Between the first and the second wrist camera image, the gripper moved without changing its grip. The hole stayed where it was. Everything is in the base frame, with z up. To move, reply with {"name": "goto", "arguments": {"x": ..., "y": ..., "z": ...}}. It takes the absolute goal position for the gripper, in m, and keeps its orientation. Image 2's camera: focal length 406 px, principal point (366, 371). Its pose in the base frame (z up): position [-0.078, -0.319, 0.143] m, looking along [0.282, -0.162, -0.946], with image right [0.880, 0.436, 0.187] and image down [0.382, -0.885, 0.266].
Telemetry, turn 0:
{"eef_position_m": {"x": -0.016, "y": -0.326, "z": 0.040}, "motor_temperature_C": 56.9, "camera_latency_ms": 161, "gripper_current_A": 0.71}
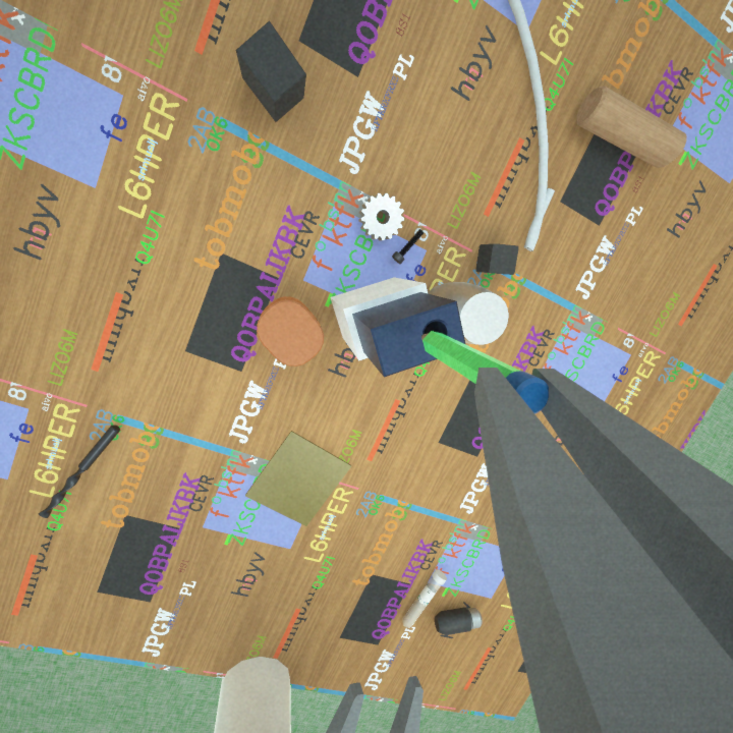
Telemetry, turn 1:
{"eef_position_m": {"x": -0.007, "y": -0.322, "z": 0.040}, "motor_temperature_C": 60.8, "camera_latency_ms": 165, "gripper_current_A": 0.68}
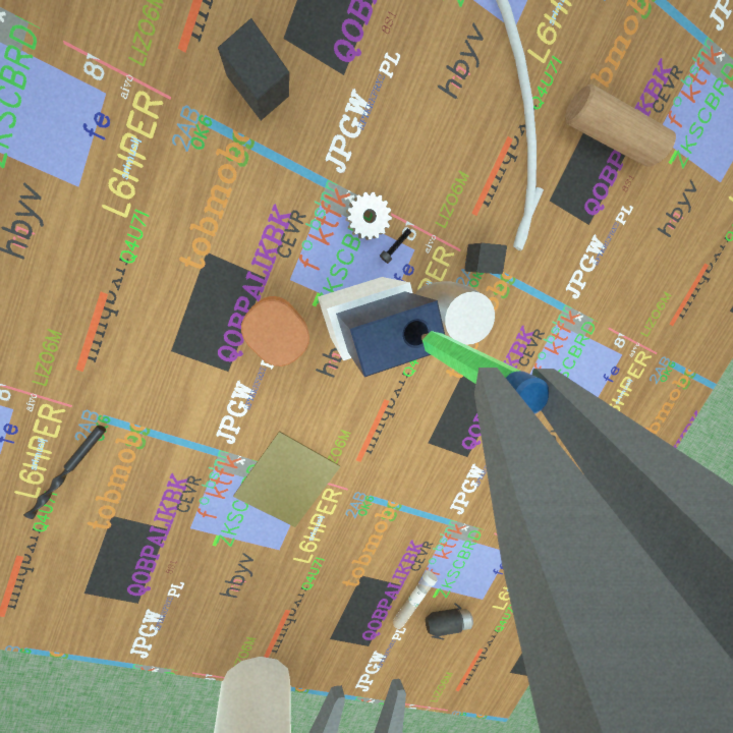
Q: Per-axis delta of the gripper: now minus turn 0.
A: {"x": 0.009, "y": 0.004, "z": 0.000}
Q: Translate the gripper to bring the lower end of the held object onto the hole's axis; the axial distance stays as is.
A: {"name": "goto", "arguments": {"x": -0.007, "y": -0.322, "z": 0.040}}
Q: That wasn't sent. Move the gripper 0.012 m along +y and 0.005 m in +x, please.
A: {"name": "goto", "arguments": {"x": -0.002, "y": -0.310, "z": 0.040}}
